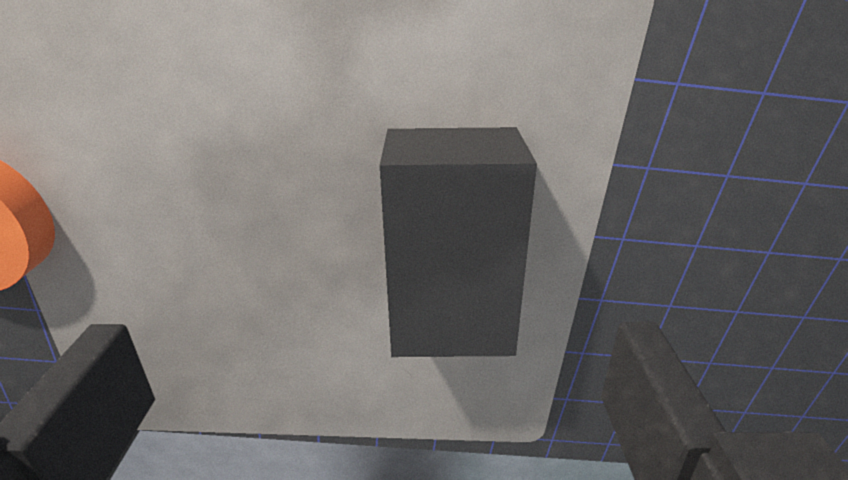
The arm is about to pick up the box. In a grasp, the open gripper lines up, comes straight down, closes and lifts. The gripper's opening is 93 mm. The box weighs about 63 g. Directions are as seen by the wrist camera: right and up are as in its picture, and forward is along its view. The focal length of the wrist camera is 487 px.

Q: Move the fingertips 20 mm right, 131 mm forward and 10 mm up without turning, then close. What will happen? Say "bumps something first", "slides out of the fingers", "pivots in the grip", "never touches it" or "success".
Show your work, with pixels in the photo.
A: Open fingertips: (347, 272) and (546, 271)
Their height above the table: 25 mm
Way in: clear.
The fingers overlap it by 20 mm from their tips.
Width at the pads: 57 mm
Once gripped, the pads press on it head-on.
Weight: about 63 g
Center of mass: (452, 244), 14 mm horizontally from the middle of where it's gripped
The pads can hold that.
Answer: success
